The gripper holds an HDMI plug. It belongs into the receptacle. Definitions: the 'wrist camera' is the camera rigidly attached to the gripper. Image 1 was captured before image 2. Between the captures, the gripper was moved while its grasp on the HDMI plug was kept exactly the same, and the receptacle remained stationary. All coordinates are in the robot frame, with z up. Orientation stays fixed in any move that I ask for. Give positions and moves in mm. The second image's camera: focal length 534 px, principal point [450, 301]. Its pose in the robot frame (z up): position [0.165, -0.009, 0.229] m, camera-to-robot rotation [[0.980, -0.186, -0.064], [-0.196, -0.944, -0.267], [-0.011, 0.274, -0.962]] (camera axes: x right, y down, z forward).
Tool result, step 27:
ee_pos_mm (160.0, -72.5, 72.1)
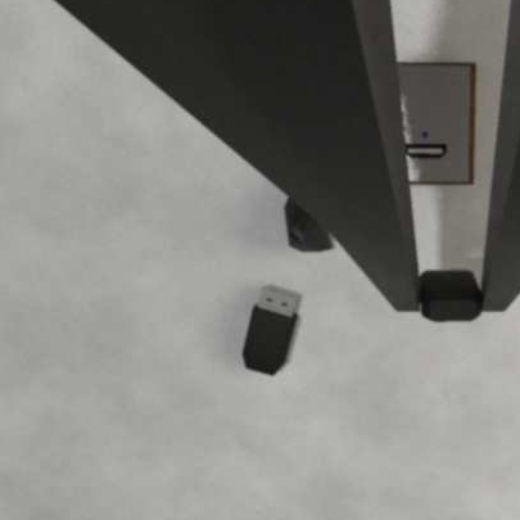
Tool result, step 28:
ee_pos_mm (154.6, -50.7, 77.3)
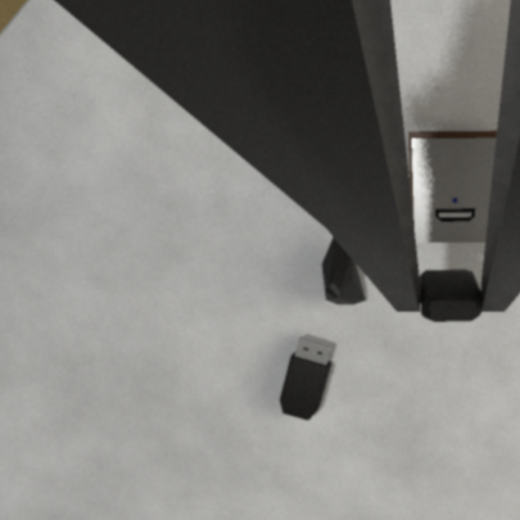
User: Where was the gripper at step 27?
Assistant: (160.0, -72.5, 72.1)
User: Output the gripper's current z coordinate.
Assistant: 77.3
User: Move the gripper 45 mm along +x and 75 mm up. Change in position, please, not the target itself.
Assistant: (45.0, 0.0, 75.0)
